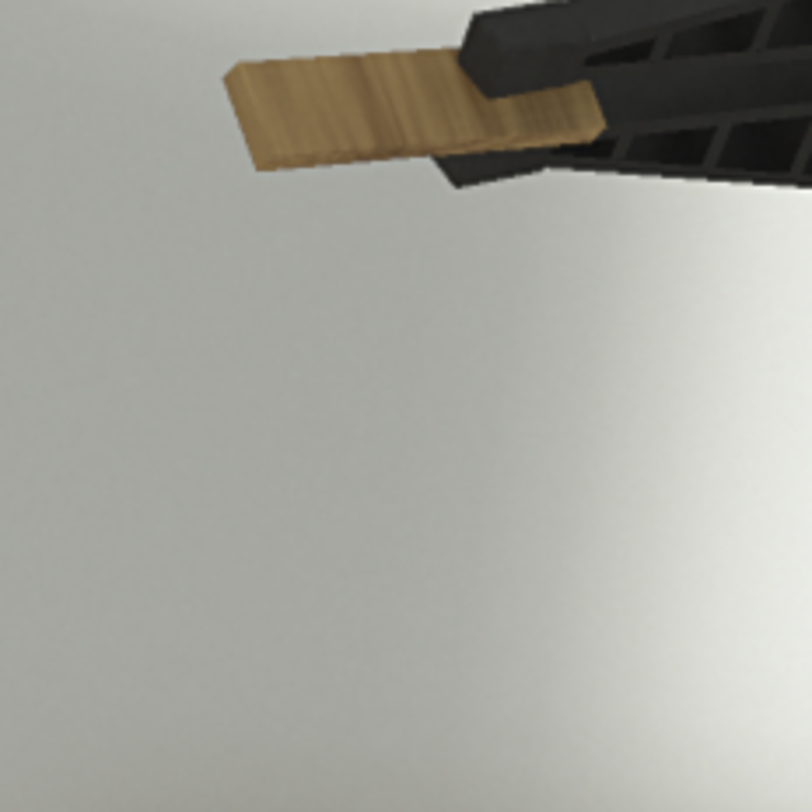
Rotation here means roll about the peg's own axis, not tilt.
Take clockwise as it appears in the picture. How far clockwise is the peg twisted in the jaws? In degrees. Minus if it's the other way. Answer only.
+21
